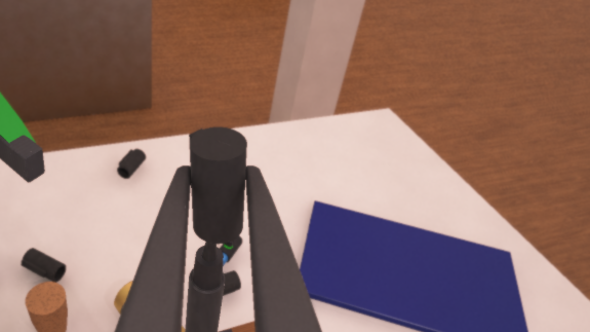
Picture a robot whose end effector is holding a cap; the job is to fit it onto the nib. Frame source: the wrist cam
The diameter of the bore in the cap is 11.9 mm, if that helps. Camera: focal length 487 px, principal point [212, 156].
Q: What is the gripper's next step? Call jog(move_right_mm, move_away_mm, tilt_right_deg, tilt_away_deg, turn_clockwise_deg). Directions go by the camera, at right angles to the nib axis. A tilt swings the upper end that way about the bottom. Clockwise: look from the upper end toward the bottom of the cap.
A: jog(-1.6, 4.3, 5, -1, 0)

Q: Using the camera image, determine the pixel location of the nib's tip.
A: [211, 239]

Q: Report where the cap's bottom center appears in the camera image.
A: [218, 225]

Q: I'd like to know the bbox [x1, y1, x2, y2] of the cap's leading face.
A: [192, 208, 243, 244]

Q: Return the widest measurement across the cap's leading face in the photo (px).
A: 50 px

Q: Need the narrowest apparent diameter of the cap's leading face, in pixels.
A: 36 px

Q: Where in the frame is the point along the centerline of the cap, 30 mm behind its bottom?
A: [218, 147]

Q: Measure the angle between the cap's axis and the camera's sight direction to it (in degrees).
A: 45°

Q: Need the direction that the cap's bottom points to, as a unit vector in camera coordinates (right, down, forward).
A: [0.00, 0.80, 0.61]

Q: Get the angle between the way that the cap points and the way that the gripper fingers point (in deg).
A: 92°

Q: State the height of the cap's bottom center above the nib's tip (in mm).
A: 11.8 mm

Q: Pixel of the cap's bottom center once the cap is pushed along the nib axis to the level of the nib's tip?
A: [215, 250]

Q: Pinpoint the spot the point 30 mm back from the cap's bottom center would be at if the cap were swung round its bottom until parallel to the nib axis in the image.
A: [227, 149]
